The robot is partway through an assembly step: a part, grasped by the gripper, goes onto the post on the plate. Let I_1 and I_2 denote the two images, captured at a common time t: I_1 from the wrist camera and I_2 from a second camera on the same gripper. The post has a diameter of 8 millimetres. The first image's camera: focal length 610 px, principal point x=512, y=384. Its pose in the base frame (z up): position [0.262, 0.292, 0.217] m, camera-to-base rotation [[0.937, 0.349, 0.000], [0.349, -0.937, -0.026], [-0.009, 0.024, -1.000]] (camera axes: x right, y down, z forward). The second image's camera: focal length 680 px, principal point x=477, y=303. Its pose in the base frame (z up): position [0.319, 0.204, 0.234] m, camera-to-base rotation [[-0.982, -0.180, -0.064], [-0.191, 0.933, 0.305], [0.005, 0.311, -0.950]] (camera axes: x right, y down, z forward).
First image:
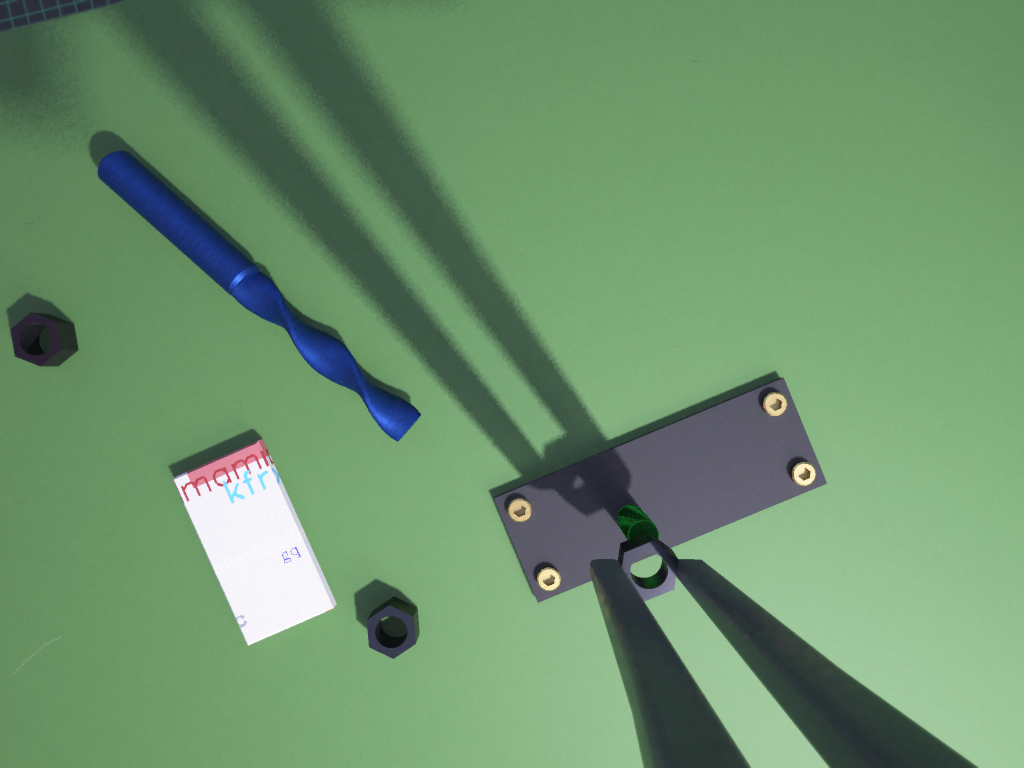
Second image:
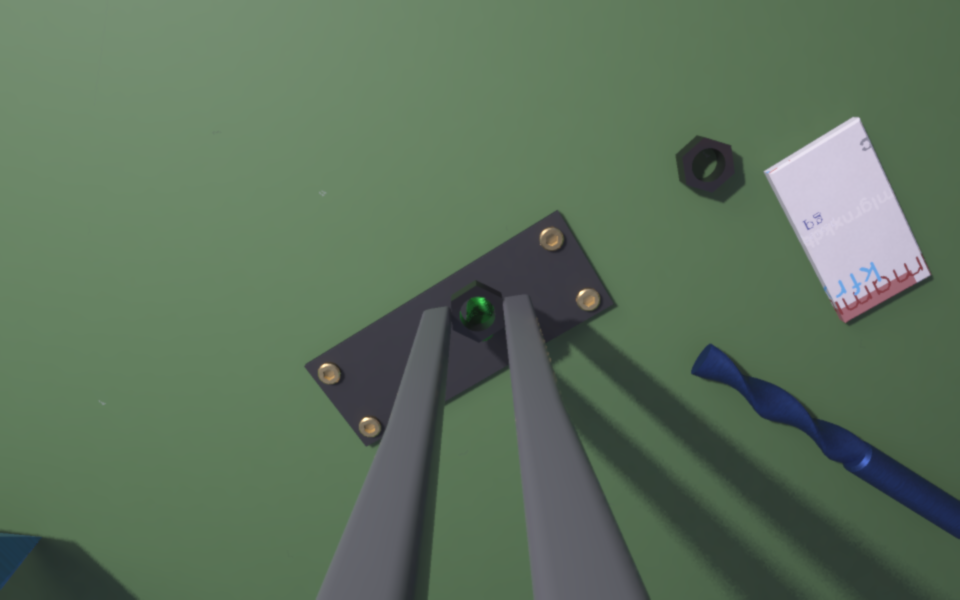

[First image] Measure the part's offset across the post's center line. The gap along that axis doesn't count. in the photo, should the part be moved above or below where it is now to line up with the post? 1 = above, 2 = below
1
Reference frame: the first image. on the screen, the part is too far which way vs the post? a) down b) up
a
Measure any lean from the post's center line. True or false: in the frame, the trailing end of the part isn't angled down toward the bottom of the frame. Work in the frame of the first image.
False
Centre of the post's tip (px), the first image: x=643, y=535
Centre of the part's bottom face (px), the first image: x=643, y=560
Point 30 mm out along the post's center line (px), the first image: x=674, y=576
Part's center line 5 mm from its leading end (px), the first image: x=647, y=568
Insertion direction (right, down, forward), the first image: [0.01, -0.02, 1.00]
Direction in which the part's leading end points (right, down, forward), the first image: [0.03, -0.09, 1.00]
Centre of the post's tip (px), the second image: x=480, y=328
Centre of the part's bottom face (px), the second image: x=477, y=307
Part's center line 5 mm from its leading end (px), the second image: x=477, y=312
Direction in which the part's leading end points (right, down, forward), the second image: [-0.02, -0.25, 0.97]
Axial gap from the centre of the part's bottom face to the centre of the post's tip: 1 mm
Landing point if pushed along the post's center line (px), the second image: x=477, y=306
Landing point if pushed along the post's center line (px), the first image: x=643, y=559
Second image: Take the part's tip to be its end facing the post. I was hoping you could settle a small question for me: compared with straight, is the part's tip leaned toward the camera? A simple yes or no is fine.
No
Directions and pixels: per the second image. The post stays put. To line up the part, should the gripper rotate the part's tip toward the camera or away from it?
Rotate the tip 4° toward the camera.
